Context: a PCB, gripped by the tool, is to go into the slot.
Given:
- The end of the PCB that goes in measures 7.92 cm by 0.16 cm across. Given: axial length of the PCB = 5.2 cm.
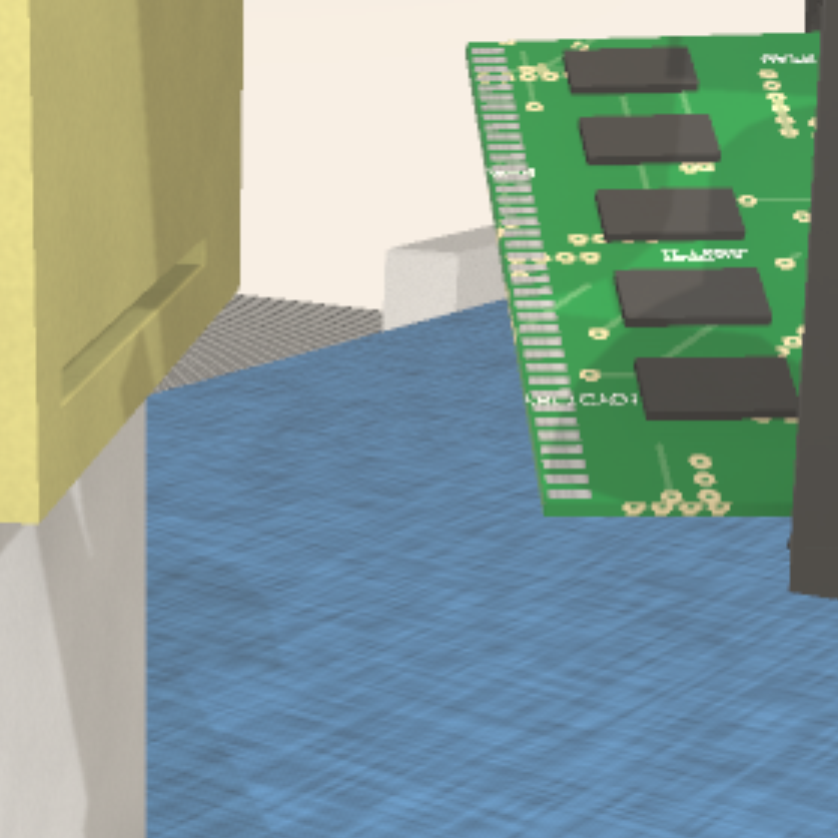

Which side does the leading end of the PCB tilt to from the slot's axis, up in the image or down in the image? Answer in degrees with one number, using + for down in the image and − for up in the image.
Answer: 1
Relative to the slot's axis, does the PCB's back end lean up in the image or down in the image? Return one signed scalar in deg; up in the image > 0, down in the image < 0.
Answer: 1
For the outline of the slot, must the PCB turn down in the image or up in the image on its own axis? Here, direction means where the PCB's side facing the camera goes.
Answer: up
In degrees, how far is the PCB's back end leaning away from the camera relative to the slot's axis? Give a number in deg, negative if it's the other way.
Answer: 9
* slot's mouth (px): (145, 308)
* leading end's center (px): (499, 249)
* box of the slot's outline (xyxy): [61, 236, 205, 407]
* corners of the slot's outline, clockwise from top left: (61, 368), (205, 236), (205, 265), (61, 407)
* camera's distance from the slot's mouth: 22.3 cm
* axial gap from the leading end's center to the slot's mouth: 35.7 mm
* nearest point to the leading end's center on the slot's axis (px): (496, 311)
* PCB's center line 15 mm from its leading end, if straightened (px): (658, 249)
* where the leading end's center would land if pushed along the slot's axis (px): (145, 248)
